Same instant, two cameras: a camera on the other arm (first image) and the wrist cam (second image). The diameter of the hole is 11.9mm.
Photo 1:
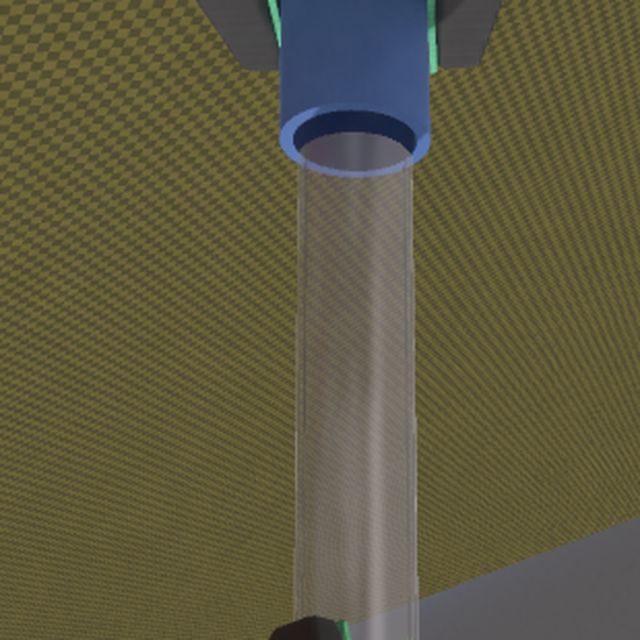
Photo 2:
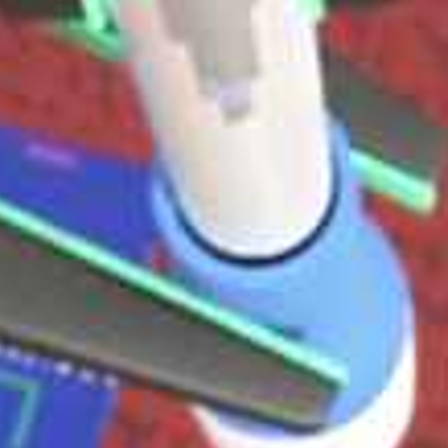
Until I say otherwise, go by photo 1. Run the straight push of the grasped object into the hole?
Yes. It's lined up and straight, so guide it straight in.
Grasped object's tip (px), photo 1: (355, 160)
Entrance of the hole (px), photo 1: (355, 141)
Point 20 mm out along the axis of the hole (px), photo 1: (356, 338)
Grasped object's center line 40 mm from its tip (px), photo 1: (356, 571)
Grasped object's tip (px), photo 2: (253, 178)
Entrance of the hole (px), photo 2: (254, 184)
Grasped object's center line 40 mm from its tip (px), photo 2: (212, 10)
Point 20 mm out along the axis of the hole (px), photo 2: (236, 111)
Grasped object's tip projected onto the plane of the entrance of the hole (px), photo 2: (254, 184)
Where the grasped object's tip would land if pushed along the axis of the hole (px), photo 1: (355, 141)
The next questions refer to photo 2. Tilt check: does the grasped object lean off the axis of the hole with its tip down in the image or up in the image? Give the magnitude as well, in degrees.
0 deg
